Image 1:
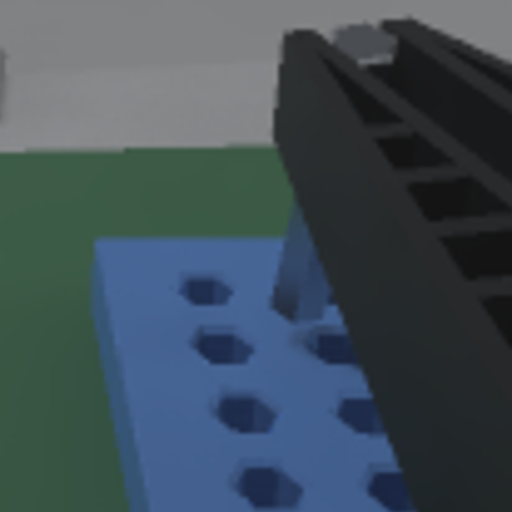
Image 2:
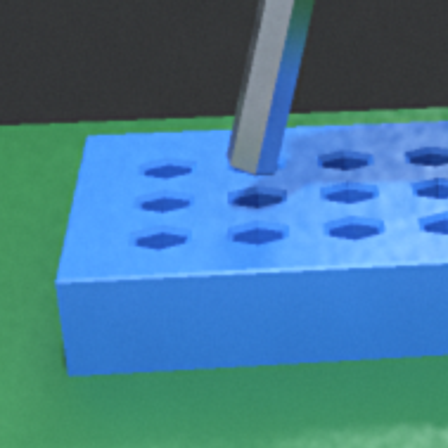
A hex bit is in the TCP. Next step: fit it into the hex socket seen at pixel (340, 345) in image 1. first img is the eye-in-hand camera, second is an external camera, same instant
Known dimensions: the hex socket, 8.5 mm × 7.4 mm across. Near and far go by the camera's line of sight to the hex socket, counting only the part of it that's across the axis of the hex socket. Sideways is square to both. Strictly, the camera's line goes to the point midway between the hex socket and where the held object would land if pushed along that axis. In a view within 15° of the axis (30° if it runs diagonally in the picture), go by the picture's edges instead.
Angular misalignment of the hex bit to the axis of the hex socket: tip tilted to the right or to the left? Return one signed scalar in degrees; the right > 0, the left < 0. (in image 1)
-3.9
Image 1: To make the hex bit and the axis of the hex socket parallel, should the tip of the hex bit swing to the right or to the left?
Right
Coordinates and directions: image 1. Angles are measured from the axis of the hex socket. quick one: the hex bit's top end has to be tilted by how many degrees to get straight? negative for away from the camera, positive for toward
-15.9°
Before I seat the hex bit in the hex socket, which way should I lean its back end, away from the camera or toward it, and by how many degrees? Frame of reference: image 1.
Away from the camera, by 15.9 degrees.
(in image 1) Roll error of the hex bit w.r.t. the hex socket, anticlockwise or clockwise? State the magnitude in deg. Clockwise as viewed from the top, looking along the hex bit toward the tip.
9.9 deg anticlockwise
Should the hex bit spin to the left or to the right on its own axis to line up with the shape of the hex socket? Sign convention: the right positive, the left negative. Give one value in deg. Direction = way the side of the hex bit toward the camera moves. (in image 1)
-9.9
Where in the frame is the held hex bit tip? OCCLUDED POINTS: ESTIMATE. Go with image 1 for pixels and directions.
[297, 305]
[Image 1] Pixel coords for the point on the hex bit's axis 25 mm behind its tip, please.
[326, 190]
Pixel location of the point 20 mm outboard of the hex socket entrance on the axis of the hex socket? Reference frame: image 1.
[357, 231]
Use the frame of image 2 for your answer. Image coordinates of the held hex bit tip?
[250, 167]
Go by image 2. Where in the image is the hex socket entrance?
[257, 196]
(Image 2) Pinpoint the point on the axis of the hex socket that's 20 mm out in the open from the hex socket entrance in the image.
[246, 69]
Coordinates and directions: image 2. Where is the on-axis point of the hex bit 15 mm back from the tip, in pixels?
[270, 73]
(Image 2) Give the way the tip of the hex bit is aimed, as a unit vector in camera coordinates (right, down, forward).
[-0.29, 0.84, 0.46]
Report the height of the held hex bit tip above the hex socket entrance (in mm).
6.9
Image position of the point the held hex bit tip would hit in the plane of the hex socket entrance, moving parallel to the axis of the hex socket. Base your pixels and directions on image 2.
[253, 210]
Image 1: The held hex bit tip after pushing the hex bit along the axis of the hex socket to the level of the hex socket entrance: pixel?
[292, 342]
